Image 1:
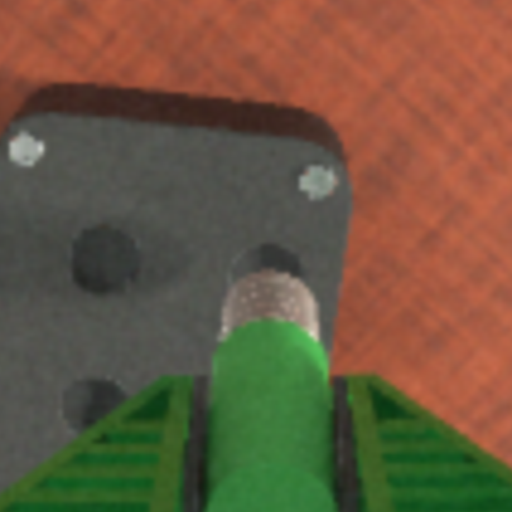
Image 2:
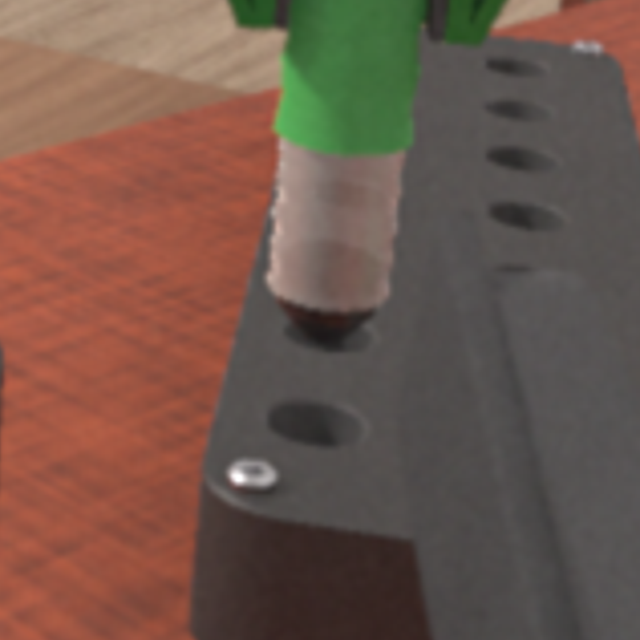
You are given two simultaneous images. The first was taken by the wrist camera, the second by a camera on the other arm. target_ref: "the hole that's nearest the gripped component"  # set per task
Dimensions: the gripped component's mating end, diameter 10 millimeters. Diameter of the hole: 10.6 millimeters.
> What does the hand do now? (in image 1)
Move the gripped component 1.6 mm away from the camera. Then slide it straight in.
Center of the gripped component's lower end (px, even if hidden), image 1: [269, 299]
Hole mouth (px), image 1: [267, 280]
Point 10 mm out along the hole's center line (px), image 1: [267, 307]
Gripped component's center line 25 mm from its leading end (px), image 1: [269, 382]
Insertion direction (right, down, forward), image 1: [-0.09, -0.38, 0.92]
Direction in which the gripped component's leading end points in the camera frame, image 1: [-0.09, -0.38, 0.92]
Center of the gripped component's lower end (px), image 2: [323, 335]
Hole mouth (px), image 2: [315, 421]
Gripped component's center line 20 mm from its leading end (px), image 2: [341, 154]
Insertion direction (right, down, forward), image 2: [-0.05, 0.96, 0.27]
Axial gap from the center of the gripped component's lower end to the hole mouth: 10.7 mm
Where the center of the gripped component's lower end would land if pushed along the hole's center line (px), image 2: [313, 428]
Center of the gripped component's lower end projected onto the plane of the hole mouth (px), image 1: [269, 269]
